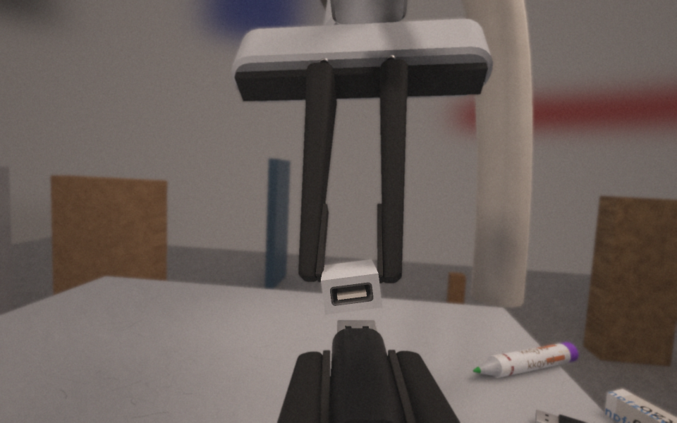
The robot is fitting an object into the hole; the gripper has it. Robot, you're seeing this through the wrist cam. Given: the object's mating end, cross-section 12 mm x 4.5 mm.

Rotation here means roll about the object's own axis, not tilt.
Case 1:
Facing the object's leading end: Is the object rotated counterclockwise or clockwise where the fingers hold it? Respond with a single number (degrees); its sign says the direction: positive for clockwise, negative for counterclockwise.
0
